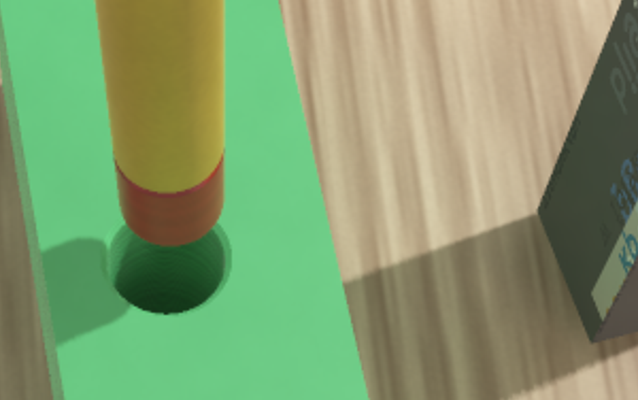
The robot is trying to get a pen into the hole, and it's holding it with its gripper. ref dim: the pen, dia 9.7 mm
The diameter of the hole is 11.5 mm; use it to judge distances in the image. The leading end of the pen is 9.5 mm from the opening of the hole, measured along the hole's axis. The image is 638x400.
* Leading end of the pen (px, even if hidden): (171, 202)
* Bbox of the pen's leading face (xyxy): [130, 165, 213, 240]
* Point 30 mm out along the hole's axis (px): (172, 85)
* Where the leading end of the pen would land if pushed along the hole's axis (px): (169, 251)

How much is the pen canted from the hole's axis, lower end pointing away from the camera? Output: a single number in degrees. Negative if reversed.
4

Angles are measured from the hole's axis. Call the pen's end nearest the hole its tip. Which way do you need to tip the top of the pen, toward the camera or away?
away

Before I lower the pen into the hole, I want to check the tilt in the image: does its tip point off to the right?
Yes

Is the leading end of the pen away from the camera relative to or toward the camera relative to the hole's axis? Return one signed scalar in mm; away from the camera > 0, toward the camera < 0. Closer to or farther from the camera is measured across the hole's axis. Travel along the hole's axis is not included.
0.7

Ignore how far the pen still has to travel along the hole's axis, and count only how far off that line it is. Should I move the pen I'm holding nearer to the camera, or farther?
I should move it nearer.
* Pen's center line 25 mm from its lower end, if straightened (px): (178, 46)
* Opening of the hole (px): (166, 258)
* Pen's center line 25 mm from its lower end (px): (163, 63)
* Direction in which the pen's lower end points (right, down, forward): [0.08, 0.29, 0.95]
